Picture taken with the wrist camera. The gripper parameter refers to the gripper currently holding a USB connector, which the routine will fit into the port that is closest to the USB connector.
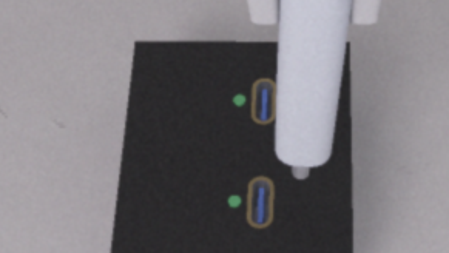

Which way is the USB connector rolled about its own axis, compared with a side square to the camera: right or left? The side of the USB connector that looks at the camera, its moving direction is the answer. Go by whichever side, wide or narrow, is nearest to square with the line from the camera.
right
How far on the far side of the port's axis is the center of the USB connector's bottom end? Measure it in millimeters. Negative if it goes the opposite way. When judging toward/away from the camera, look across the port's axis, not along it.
1.6
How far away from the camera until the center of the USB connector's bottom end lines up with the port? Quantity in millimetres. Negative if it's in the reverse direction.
-1.6
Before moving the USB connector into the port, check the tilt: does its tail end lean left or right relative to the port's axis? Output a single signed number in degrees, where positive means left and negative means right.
-4
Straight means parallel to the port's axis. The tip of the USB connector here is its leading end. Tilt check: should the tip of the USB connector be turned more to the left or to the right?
right
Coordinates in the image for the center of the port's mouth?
(260, 202)
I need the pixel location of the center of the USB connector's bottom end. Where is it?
(300, 158)
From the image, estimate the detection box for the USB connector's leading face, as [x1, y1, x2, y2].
[292, 136, 308, 179]
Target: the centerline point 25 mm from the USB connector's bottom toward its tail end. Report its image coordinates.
(311, 36)
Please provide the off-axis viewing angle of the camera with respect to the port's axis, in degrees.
34 degrees
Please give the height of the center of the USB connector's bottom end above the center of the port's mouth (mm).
9.0 mm
